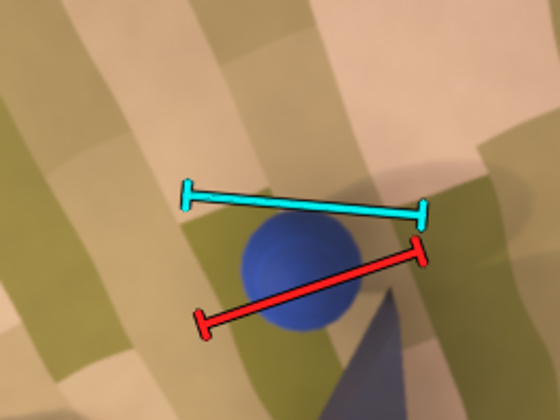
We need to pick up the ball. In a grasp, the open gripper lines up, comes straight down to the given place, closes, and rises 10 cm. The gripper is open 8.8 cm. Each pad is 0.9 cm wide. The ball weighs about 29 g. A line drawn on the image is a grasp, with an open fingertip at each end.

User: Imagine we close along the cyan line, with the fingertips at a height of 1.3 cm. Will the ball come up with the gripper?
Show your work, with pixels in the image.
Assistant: Open fingertips: (186, 195) and (422, 215)
Way in: clear.
The fingers overlap it by 2.3 cm from their tips.
They only catch its edge, so the first finger pushes it aside.
Answer: No.
